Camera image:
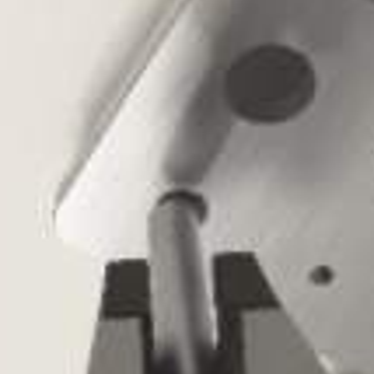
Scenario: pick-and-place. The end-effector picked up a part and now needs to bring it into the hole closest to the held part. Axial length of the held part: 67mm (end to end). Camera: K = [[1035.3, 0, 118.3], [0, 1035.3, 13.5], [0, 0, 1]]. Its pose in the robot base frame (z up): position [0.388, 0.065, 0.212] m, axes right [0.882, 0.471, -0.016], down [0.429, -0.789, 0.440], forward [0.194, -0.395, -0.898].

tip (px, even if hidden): [171, 220]
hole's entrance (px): [181, 212]
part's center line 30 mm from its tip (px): [186, 352]
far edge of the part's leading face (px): [172, 238]
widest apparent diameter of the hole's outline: 51 px
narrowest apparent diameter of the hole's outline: 41 px
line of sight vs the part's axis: 37°
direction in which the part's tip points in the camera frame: [-0.02, -0.44, 0.90]
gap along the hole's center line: 7 mm
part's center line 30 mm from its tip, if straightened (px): [178, 352]
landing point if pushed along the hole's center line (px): [170, 196]

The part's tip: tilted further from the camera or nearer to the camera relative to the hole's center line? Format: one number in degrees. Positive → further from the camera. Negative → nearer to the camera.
0

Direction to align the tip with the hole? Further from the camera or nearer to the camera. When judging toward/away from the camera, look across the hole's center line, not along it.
further

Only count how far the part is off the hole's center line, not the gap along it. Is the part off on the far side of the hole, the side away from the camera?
No

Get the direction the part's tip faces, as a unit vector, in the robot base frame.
[-0.03, -0.02, -1.00]

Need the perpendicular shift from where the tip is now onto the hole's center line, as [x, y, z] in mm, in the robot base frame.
[3.3, -2.1, 0.0]

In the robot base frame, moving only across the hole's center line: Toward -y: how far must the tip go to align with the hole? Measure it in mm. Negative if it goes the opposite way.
2

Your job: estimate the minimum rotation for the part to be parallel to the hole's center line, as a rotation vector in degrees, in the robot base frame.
[1, -2, 0]
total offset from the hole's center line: 4 mm
